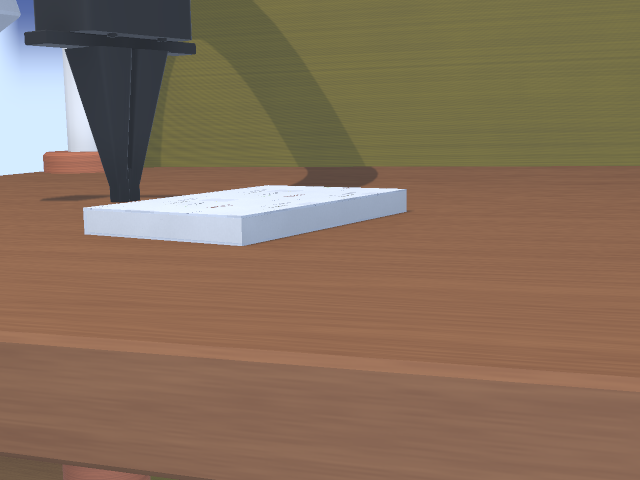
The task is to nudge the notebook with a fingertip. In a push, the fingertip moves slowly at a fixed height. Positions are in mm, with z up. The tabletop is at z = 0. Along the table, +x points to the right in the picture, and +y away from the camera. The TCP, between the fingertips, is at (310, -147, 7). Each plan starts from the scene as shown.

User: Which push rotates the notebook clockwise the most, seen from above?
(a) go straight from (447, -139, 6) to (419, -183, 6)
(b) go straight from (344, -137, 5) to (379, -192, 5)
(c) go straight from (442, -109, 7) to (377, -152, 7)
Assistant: (a)

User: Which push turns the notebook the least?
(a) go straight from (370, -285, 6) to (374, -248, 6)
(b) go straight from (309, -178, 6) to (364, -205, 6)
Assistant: (a)

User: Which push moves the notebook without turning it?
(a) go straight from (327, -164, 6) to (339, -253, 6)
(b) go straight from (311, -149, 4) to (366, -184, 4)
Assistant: (b)

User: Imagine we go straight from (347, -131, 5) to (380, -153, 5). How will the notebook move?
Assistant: It slides, and turns clockwise by about 10° (seen from above).

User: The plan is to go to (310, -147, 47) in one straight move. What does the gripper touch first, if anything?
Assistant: Nothing

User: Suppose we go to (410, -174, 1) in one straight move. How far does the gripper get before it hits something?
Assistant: About 42 mm

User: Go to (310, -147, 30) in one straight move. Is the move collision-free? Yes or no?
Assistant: Yes

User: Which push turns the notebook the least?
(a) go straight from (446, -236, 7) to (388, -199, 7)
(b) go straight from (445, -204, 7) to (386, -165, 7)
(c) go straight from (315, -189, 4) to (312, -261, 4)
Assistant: (a)
